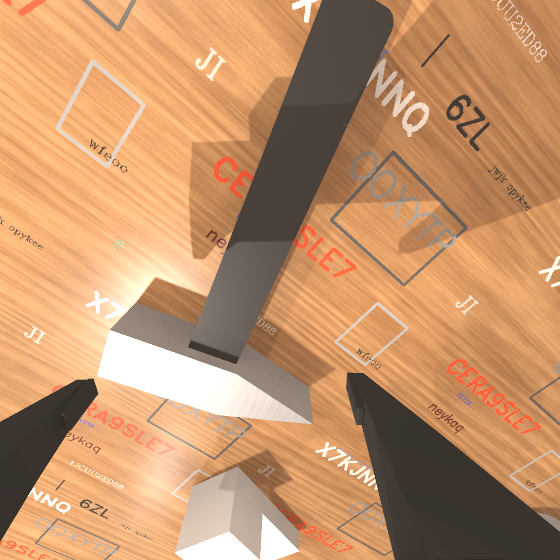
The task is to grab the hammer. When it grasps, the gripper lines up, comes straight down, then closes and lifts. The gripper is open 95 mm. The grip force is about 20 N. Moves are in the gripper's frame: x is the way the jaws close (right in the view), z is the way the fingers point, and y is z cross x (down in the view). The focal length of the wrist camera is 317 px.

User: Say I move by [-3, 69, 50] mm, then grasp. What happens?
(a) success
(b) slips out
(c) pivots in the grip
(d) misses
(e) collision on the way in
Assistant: d
